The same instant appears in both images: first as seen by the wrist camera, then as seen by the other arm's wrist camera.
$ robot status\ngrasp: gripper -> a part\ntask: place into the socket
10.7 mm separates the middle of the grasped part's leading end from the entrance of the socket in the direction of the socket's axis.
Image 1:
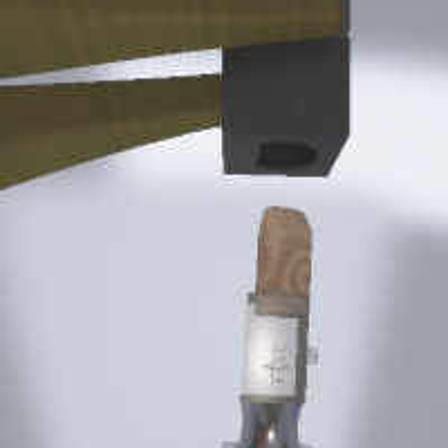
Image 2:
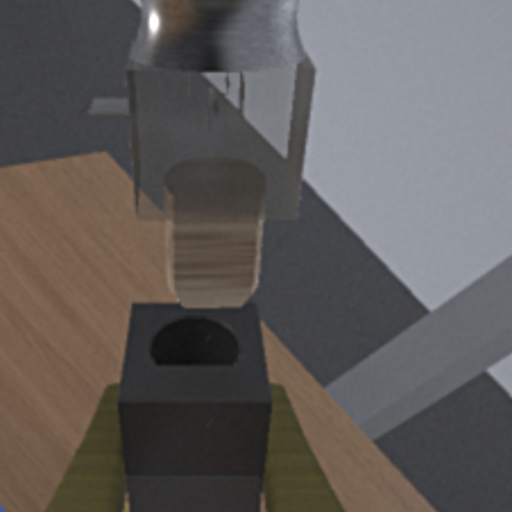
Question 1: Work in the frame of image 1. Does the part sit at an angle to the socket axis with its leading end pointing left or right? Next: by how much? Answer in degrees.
right, 2.1°

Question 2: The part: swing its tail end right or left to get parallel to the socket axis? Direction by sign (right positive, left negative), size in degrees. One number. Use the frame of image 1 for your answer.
2.1

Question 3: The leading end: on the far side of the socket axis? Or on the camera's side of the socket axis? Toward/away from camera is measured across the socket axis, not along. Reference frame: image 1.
far side

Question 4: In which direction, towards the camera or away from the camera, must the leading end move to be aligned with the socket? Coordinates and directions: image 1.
towards
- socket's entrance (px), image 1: (280, 157)
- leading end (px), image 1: (279, 213)
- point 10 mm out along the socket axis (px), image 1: (280, 206)
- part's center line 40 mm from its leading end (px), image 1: (270, 413)
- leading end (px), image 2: (212, 294)
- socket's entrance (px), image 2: (194, 345)
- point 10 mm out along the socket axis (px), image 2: (194, 298)
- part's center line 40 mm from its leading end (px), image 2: (219, 27)
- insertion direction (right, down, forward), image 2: [0.00, 0.84, 0.55]
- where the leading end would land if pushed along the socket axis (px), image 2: (210, 345)
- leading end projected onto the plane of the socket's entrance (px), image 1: (279, 162)
